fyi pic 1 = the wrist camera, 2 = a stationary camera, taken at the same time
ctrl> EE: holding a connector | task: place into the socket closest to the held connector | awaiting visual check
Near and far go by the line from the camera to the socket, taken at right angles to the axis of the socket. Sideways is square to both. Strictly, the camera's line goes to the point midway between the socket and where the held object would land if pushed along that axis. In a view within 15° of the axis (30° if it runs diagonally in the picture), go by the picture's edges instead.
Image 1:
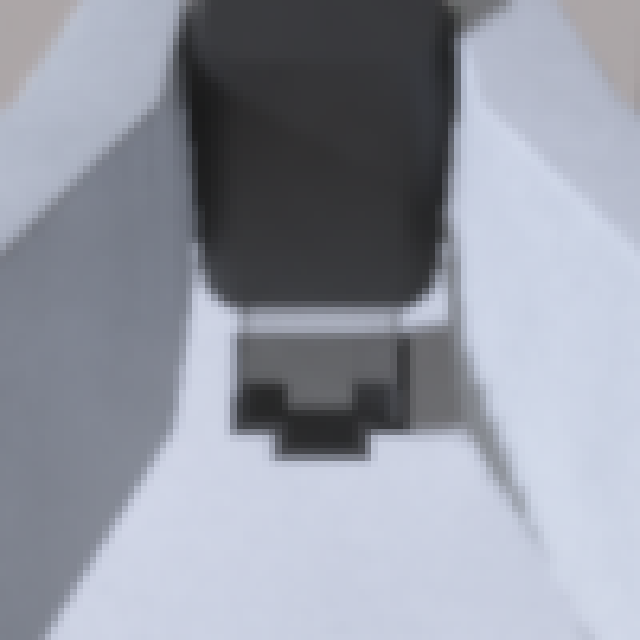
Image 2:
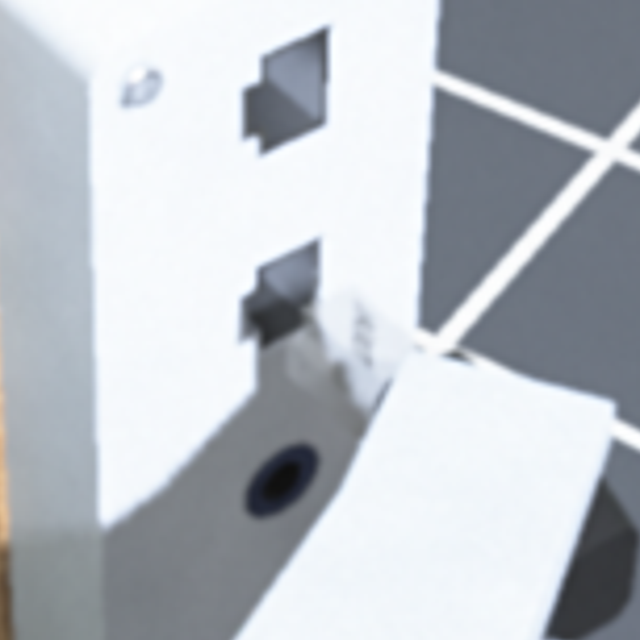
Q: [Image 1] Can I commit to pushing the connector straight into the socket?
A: Yes. It's lined up and straight, so push it straight in.
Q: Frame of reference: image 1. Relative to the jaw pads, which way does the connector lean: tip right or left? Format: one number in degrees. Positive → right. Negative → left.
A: 0
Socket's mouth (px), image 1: (321, 383)
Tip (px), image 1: (320, 343)
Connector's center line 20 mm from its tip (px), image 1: (320, 203)
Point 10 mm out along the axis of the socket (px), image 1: (321, 322)
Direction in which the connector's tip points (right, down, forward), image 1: [0.00, 0.57, 0.82]
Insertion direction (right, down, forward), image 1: [0.00, 0.57, 0.82]
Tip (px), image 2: (325, 333)
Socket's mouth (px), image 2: (287, 296)
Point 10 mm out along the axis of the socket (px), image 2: (344, 350)
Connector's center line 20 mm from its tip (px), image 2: (446, 445)
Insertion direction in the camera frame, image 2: [-0.52, -0.50, 0.69]
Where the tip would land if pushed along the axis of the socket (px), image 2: (286, 296)
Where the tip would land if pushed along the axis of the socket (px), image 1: (320, 384)
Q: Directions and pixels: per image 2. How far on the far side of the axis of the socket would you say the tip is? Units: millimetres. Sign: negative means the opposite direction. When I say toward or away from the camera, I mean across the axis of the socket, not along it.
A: 0
